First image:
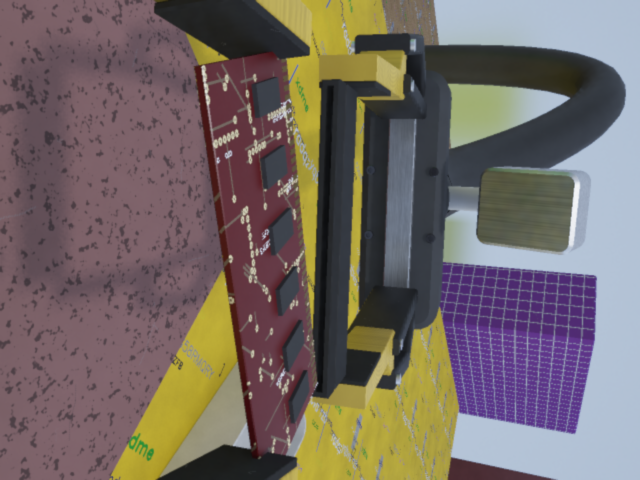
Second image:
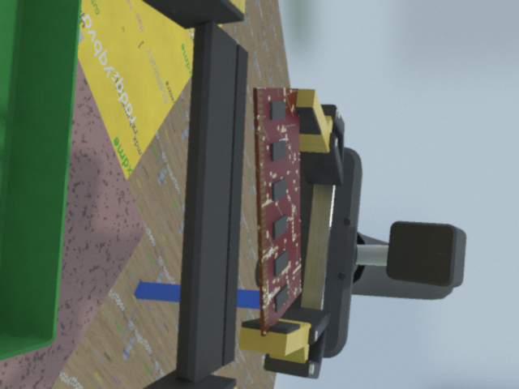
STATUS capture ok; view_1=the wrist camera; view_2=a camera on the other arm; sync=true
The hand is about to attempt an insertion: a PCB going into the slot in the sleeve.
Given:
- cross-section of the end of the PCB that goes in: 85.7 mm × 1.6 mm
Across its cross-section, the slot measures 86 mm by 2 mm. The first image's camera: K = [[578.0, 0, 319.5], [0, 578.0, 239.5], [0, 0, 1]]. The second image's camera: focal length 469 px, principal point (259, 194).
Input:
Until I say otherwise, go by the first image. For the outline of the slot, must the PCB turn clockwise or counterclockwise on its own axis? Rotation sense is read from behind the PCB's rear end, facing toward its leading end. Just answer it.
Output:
clockwise
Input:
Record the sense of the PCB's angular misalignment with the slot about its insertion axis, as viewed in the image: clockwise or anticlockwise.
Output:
anticlockwise
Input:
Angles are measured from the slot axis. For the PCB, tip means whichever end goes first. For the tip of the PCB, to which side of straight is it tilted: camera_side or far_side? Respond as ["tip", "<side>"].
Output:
["tip", "camera_side"]
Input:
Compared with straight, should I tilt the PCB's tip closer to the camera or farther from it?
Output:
Farther from the camera.
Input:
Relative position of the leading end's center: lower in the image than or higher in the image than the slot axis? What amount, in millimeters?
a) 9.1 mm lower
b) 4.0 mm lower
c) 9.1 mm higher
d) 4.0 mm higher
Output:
d
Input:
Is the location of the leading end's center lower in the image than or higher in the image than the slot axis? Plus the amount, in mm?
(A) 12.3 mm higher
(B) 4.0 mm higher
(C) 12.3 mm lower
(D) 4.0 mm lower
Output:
B
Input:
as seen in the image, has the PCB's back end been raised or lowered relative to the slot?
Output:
it's been lowered.
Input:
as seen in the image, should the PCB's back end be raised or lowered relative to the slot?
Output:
it should be raised.
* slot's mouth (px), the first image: (324, 242)
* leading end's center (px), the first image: (300, 233)
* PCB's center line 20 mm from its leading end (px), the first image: (273, 266)
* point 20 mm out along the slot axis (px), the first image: (303, 250)
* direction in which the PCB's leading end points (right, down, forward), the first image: [0.25, -0.36, 0.90]
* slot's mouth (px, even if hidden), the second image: (233, 202)
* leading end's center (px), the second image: (258, 219)
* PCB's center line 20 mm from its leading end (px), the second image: (279, 205)
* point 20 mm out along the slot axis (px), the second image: (259, 206)
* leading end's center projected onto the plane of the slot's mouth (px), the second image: (231, 216)
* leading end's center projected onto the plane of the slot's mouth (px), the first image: (323, 228)
